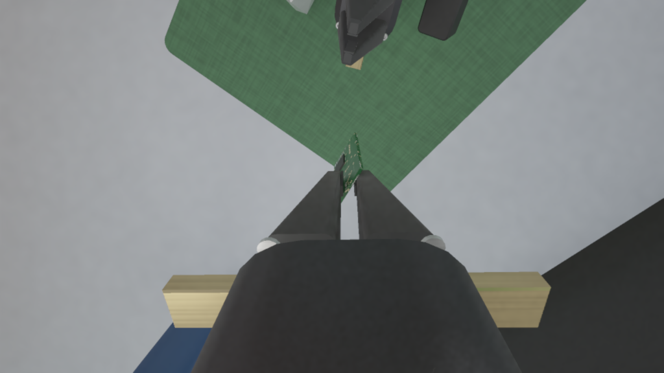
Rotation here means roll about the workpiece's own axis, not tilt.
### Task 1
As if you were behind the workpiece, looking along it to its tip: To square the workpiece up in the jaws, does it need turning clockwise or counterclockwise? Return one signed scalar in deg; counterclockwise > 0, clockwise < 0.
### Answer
31

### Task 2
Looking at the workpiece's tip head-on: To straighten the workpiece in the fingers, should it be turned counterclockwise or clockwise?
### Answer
Clockwise

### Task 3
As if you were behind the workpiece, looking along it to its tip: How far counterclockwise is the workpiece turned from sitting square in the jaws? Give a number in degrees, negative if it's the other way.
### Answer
-31

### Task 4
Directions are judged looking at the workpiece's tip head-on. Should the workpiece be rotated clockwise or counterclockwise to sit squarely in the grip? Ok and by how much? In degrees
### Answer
Clockwise, 31 degrees
